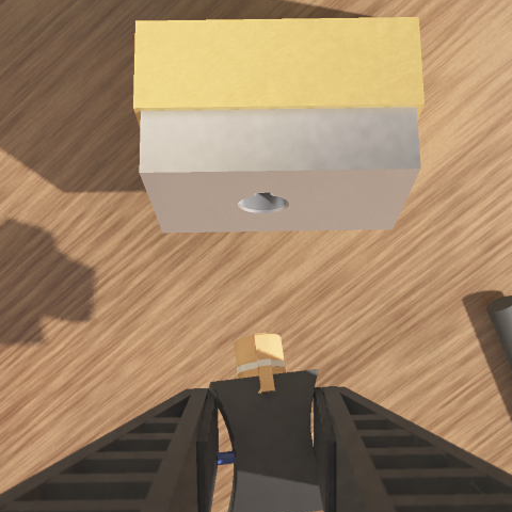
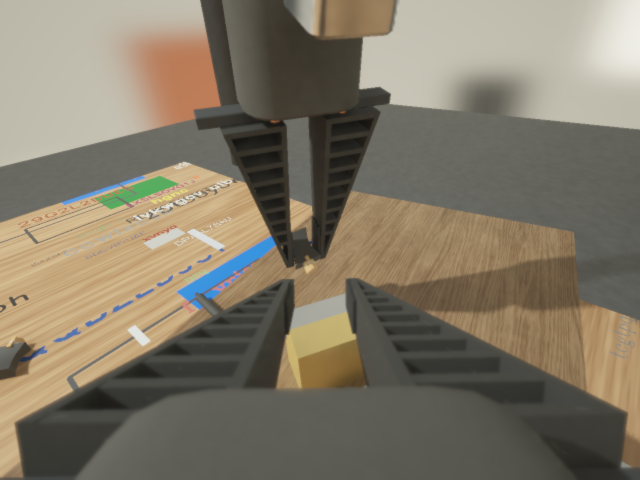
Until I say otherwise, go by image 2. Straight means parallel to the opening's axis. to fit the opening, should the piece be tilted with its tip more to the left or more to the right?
left

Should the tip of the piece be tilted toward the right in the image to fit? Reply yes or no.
no

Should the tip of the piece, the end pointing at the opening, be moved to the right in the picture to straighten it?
No

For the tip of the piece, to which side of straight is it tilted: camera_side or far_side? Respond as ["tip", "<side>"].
["tip", "far_side"]

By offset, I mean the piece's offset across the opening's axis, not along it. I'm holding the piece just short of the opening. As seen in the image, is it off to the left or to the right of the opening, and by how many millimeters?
To the right, 1.5 mm
